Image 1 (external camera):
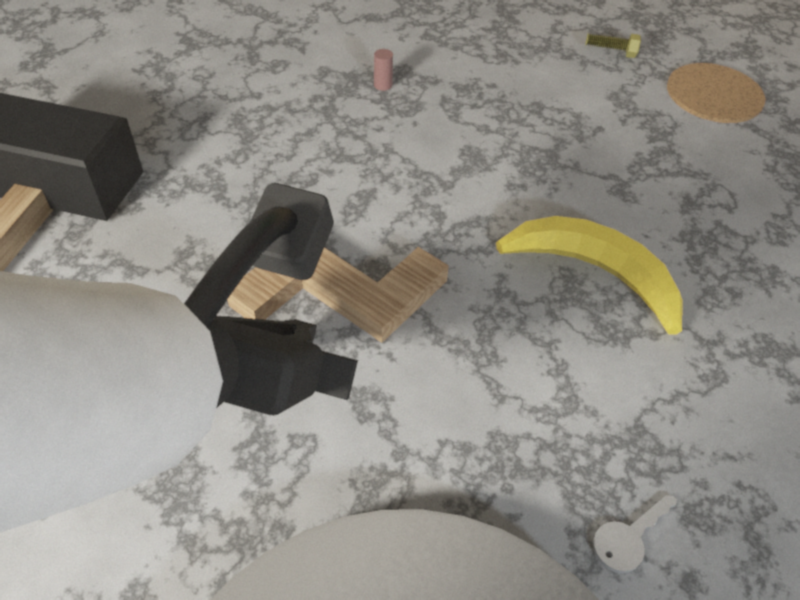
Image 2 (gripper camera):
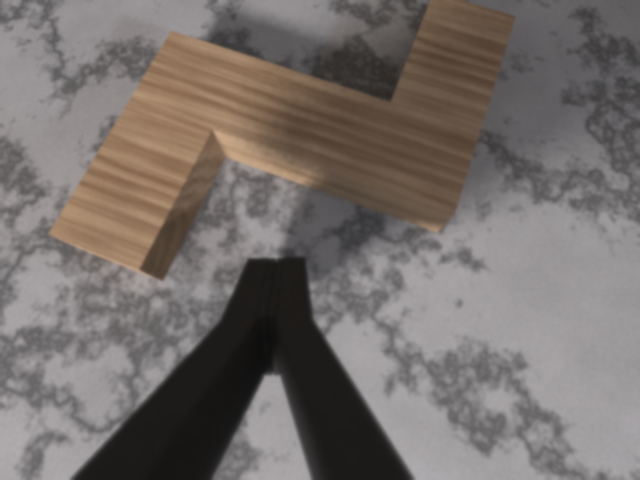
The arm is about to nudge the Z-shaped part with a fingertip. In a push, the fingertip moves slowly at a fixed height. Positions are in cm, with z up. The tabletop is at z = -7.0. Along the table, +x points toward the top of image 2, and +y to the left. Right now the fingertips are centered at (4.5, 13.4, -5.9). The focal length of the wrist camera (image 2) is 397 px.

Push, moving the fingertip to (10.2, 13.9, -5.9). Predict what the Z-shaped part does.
It slides, and turns clockwise by about 10° (seen from above).

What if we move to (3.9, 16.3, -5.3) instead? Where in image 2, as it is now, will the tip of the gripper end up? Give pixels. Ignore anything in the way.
(161, 304)

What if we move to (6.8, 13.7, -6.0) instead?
(270, 204)

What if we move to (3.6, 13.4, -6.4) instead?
(279, 321)
